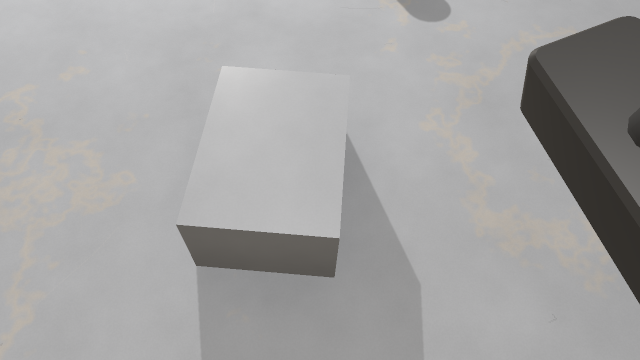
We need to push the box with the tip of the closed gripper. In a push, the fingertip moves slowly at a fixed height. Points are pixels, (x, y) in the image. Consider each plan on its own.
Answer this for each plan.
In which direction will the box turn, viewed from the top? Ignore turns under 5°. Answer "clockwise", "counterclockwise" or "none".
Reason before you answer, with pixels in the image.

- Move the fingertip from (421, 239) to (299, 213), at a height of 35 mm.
Center of mass: (275, 167)
Looking along the push, its line passes 31 mm left of the center of mass.
Pushing on the left turns it clockwise.
Answer: clockwise

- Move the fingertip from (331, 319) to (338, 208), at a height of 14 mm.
Center of mass: (275, 167)
Looking along the push, its line passes 35 mm right of the center of mass.
Pushing on the right turns it counterclockwise.
Answer: counterclockwise

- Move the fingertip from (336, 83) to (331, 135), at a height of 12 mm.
Center of mass: (275, 167)
Looking along the push, its line passes 28 mm left of the center of mass.
Pushing on the left turns it clockwise.
Answer: clockwise

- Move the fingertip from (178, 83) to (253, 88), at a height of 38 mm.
Center of mass: (275, 167)
Looking along the push, its line passes 41 mm left of the center of mass.
Pushing on the left turns it clockwise.
Answer: clockwise

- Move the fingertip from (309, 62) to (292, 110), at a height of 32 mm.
Center of mass: (275, 167)
Looking along the push, its line passes 1 mm left of the center of mass.
That leaves almost no lever to turn it.
Answer: none

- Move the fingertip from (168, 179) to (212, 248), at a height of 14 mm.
Center of mass: (275, 167)
Looking along the push, its line passes 49 mm right of the center of mass.
Pushing on the right turns it counterclockwise.
Answer: counterclockwise

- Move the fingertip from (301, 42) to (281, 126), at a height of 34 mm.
Center of mass: (275, 167)
The line of the push goes through the center of mass.
That leaves almost no lever to turn it.
Answer: none
